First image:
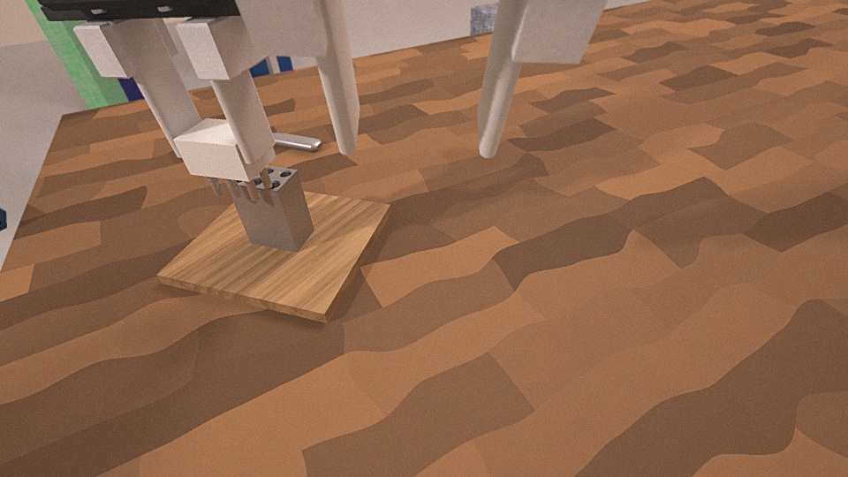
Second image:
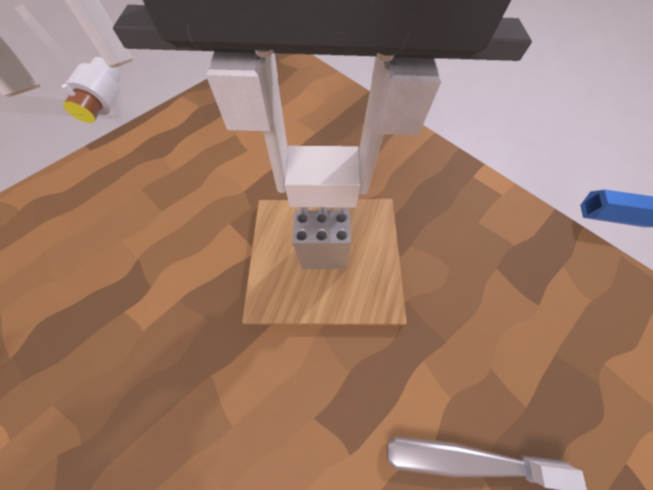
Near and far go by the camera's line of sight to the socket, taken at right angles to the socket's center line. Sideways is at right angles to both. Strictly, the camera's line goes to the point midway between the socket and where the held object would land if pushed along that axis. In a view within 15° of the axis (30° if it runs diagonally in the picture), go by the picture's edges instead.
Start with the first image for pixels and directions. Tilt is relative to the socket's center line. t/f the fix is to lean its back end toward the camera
true

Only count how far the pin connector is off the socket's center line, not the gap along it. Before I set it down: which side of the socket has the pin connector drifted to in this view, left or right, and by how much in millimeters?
Left, 11.6 millimeters

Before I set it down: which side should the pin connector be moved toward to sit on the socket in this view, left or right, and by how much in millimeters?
Right, 11.6 millimeters

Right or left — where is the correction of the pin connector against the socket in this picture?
Right

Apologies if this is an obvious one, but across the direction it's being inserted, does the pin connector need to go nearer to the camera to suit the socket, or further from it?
further
